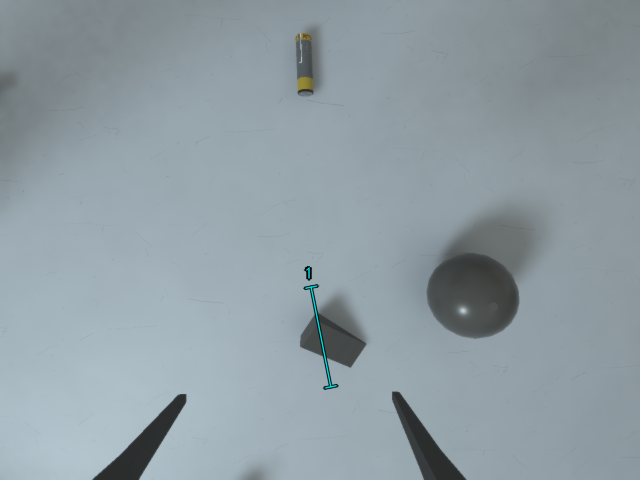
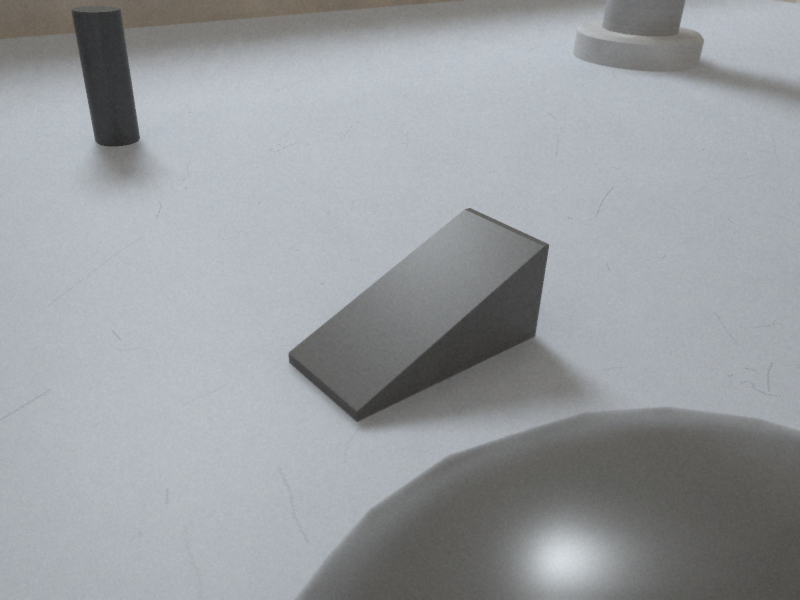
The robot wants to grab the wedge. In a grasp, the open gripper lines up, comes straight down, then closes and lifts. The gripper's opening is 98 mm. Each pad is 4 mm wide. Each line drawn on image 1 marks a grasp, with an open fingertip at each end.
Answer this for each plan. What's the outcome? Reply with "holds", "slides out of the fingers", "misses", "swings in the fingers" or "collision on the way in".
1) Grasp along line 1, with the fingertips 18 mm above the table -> slides out of the fingers
